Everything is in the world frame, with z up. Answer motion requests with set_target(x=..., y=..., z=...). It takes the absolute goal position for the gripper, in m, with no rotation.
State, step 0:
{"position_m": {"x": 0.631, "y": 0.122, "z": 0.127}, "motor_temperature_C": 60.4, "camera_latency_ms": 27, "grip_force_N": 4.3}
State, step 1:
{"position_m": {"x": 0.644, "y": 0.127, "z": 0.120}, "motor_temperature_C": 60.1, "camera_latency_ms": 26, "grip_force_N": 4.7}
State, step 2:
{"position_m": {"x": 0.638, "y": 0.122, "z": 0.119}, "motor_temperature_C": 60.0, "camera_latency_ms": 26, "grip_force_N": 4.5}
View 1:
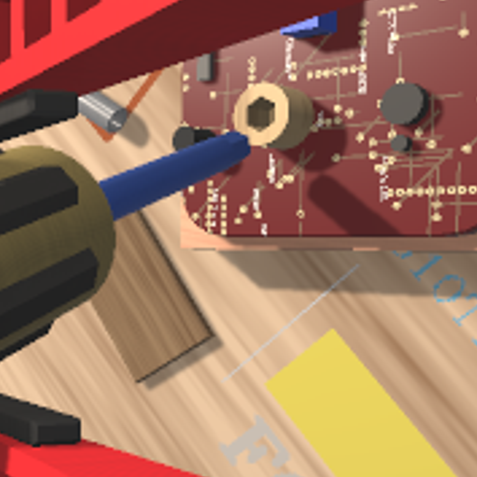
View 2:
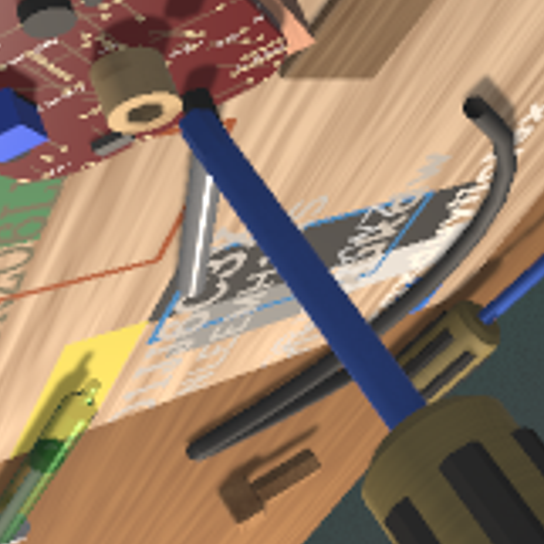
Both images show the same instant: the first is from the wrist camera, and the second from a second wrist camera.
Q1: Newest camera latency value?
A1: 26 ms

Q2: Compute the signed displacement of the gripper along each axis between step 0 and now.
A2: {"x": 0.007, "y": 0.000, "z": -0.008}

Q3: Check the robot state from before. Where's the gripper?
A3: {"x": 0.638, "y": 0.122, "z": 0.119}
